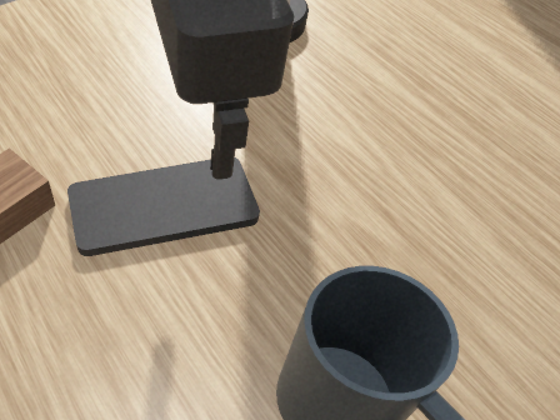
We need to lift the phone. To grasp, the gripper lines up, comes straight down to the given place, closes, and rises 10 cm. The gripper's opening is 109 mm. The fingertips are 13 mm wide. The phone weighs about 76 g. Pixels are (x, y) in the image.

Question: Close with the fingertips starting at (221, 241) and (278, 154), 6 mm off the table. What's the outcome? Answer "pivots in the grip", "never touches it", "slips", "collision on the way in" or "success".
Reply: slips
